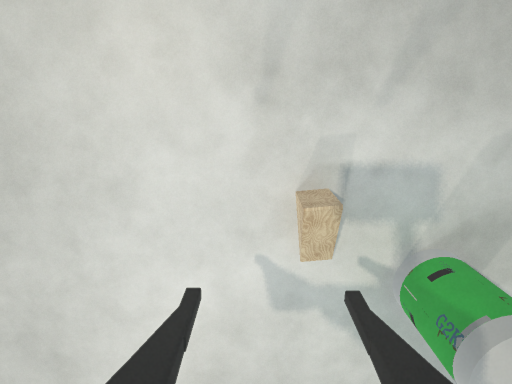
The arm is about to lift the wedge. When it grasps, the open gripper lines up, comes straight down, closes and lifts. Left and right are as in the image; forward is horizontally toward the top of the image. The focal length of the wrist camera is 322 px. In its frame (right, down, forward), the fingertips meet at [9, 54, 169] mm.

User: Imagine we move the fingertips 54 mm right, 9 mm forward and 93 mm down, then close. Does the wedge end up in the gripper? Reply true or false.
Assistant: true

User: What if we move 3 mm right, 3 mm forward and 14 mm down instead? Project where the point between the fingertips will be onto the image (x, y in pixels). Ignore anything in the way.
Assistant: [277, 275]

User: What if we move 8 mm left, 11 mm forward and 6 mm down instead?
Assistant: [258, 270]

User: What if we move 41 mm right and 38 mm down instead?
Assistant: [334, 261]

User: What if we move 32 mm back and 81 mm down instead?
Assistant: [267, 273]

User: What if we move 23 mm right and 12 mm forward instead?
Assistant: [317, 275]

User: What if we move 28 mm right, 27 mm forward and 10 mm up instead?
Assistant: [334, 255]

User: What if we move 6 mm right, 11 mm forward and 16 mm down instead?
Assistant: [282, 261]
